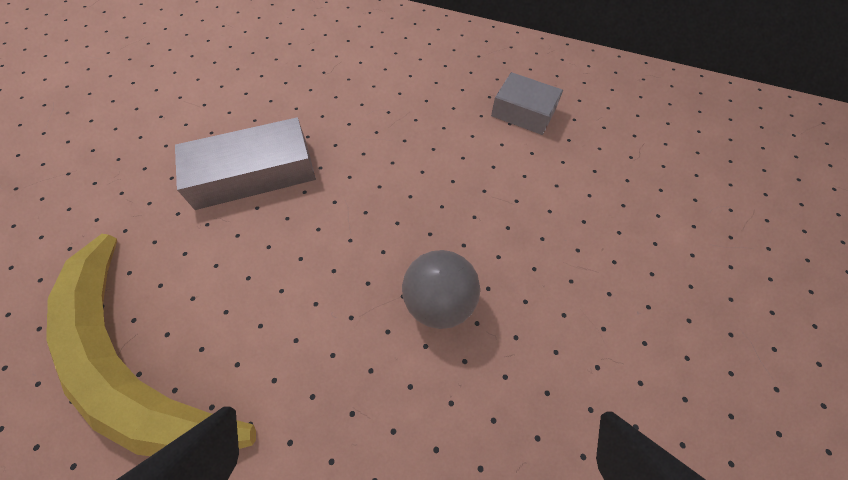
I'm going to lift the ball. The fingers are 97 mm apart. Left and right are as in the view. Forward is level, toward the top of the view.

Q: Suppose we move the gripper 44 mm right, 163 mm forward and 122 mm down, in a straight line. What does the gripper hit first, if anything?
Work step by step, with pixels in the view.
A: Path of the gripper's tip: (418, 434) to (479, 200)
Height above the table: 135 mm to 12 mm
Nothing is in the way.
Answer: Nothing

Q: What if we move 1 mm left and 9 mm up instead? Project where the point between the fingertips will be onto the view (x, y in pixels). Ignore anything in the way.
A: (413, 432)

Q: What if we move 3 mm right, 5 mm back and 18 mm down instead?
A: (429, 459)
